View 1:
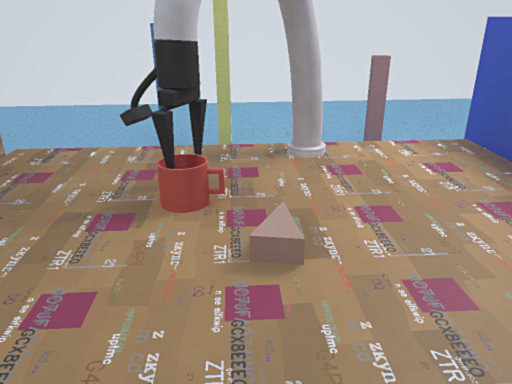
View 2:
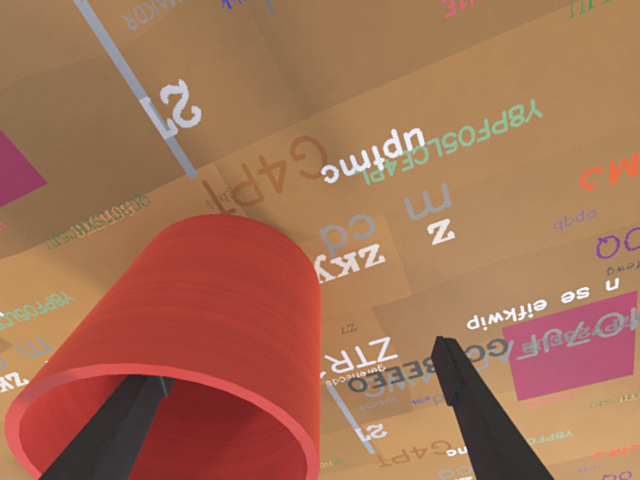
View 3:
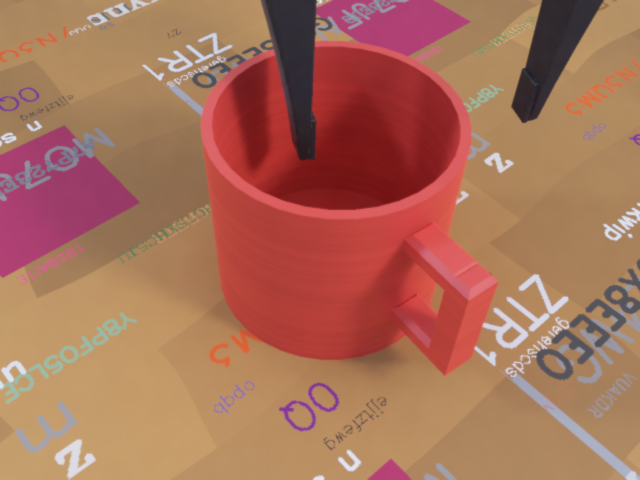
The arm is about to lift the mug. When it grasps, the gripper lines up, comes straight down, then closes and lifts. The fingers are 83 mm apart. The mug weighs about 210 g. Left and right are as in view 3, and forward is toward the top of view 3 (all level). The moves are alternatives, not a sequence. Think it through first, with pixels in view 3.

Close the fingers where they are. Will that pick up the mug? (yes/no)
Open fingertips: [311, 150] and [516, 115]
Their height above the table: 46 mm
Way in: clear.
The fingers overlap it by 30 mm from their tips.
Width at the pads: 8 mm
Once gripped, the pads press on it head-on.
Weight: about 210 g
Center of mass: [340, 223], 42 mm horizontally from the middle of where it's gripped
The pads can hold that.
Answer: yes

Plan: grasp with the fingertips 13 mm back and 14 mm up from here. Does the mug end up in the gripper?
Open fingertips: [311, 145] and [530, 108]
Their height above the table: 60 mm
Way in: clear.
The fingers overlap it by 16 mm from their tips.
Width at the pads: 5 mm
Once gripped, the pads press on it about 5° from head-on.
Weight: about 210 g
Center of mass: [340, 223], 41 mm horizontally from the middle of where it's gripped
The pads can hold that.
Answer: Yes.

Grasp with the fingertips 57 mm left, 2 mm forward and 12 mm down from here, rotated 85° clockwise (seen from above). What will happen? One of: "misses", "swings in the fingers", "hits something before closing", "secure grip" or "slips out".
Open fingertips: [237, 86] and [303, 223]
Their height above the table: 34 mm
Way in: clear.
The fingers overlap it by 43 mm from their tips.
Width at the pads: 6 mm
Once gripped, the pads press on it about 5° from head-on.
Weight: about 210 g
Center of mass: [340, 223], 47 mm horizontally from the middle of where it's gripped
The pads can hold that.
Answer: secure grip

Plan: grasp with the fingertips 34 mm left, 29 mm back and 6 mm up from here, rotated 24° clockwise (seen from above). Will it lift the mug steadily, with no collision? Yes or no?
Open fingertips: [212, 158] and [449, 188]
Their height above the table: 52 mm
Way in: a finger hits the mug at [463, 142].
Answer: No
